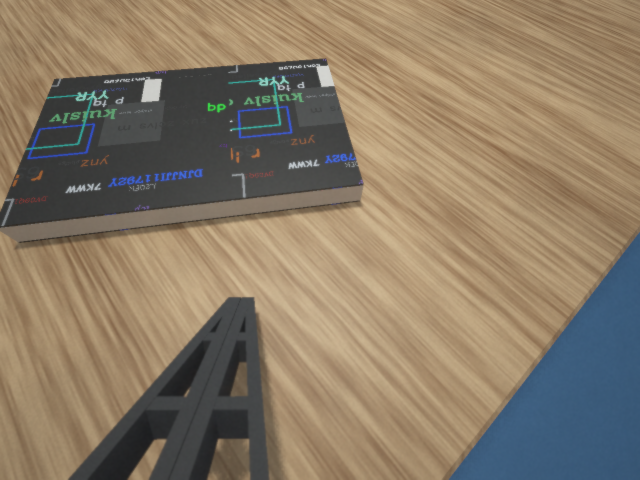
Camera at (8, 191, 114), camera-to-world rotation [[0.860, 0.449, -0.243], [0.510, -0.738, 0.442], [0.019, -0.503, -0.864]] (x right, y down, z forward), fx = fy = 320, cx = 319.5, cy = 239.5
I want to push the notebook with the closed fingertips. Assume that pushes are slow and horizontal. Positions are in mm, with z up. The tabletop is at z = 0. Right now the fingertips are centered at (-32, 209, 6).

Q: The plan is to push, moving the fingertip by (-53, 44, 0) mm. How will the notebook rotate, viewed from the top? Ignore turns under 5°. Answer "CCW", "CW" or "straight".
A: straight

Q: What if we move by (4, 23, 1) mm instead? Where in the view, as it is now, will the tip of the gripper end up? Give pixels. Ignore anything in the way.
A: (288, 258)
